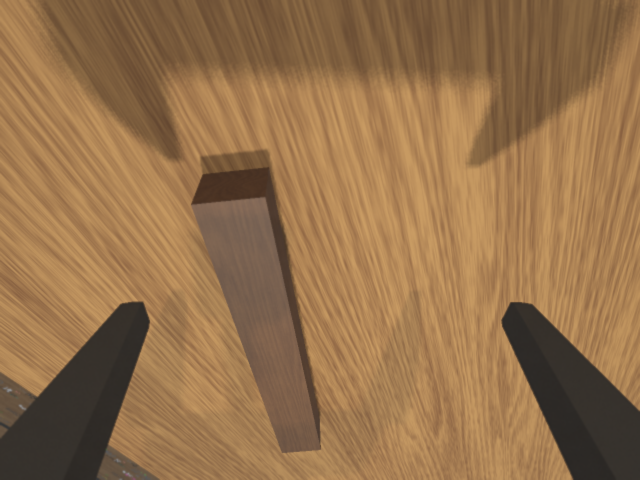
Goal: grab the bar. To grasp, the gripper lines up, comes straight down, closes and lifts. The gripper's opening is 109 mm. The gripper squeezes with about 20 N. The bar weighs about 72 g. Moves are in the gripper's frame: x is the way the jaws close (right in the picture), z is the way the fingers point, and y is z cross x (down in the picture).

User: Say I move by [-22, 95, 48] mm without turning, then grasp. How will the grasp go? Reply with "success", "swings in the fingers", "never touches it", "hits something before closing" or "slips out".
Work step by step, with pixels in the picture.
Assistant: Open fingertips: [173, 359] and [374, 358]
Their height above the table: 13 mm
Way in: clear.
The fingers overlap it by 9 mm from their tips.
Width at the pads: 27 mm
Once gripped, the pads press on it about 5° from head-on.
Weight: about 72 g
Center of mass: [277, 348], 6 mm horizontally from the middle of where it's gripped
The pads can hold that.
Answer: success

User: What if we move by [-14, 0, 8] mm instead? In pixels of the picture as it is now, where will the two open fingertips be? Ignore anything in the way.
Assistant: [107, 292] and [453, 293]

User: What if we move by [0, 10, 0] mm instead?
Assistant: [154, 333] and [495, 331]

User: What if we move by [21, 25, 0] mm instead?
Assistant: [228, 361] and [539, 358]

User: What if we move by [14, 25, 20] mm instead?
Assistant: [216, 313] and [499, 313]
